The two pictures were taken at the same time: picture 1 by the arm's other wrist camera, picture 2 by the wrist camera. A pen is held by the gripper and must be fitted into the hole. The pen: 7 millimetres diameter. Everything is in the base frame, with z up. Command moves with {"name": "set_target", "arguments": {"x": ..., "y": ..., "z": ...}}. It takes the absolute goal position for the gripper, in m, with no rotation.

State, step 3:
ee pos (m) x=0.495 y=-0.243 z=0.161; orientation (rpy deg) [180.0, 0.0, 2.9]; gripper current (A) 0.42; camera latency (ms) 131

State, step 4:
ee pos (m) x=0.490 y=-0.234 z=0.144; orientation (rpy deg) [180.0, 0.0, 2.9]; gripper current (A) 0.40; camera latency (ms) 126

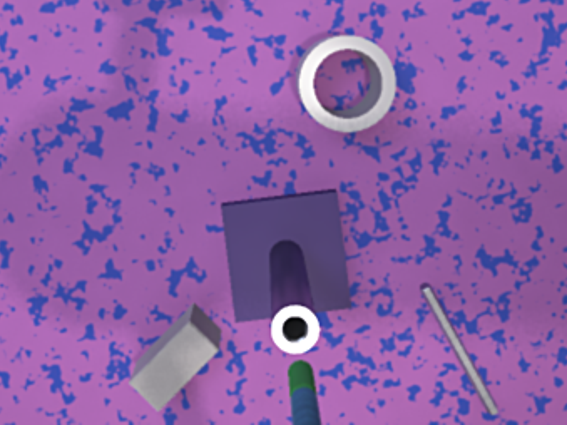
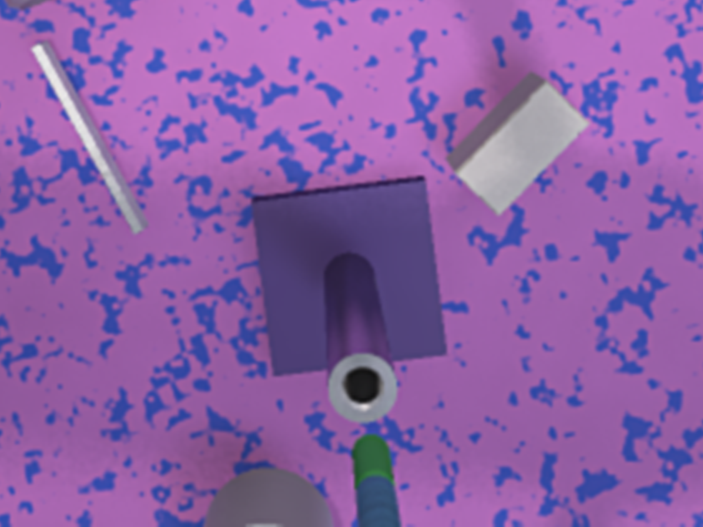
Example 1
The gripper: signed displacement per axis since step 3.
x=-0.005 y=0.009 z=-0.017

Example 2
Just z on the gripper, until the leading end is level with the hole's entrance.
{"name": "set_target", "arguments": {"x": 0.490, "y": -0.234, "z": 0.128}}
